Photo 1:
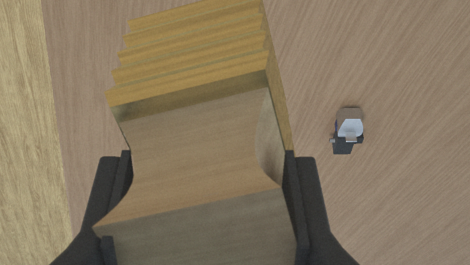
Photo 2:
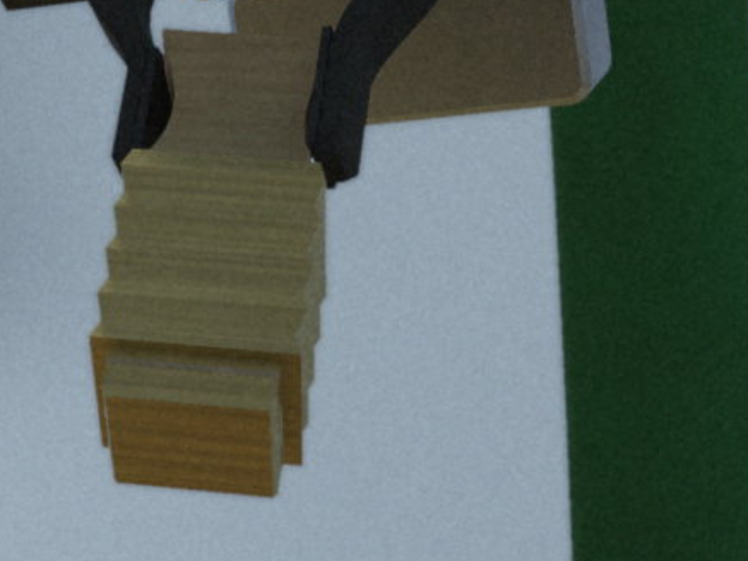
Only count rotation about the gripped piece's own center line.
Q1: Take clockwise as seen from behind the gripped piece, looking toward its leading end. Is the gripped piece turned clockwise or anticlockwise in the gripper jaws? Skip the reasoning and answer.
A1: anticlockwise
